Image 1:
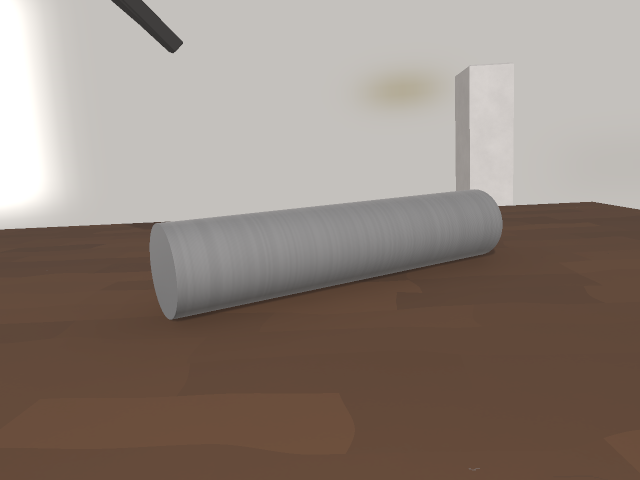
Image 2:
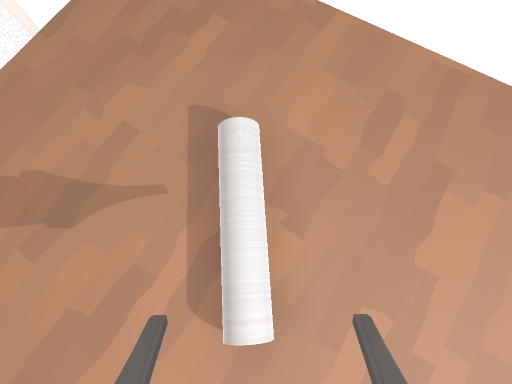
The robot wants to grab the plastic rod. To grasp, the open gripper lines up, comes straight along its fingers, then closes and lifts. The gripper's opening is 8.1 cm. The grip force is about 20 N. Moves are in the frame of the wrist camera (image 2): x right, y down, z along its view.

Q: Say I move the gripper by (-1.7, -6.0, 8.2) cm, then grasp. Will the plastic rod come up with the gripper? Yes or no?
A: No

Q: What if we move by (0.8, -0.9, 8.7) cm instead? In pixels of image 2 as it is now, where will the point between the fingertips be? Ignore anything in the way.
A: (269, 255)

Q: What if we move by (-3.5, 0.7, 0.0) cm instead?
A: (179, 333)

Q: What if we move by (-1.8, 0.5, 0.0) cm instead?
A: (219, 328)
